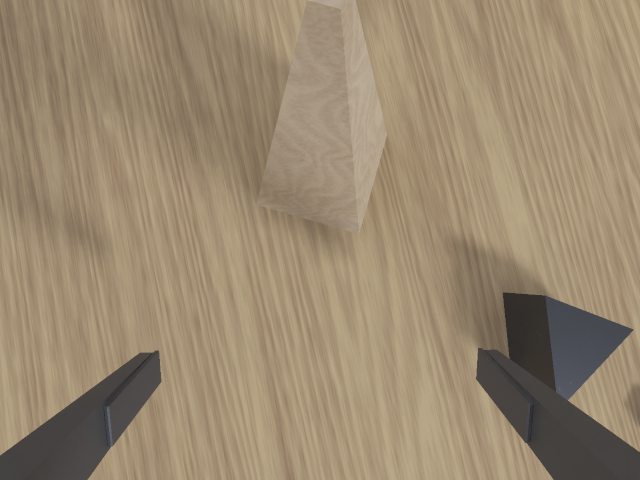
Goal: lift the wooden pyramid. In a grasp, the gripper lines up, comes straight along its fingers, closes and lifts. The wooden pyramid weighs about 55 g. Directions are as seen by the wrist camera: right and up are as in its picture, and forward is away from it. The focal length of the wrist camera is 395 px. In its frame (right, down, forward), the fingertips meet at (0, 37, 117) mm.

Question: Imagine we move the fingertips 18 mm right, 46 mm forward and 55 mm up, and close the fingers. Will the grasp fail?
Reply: No
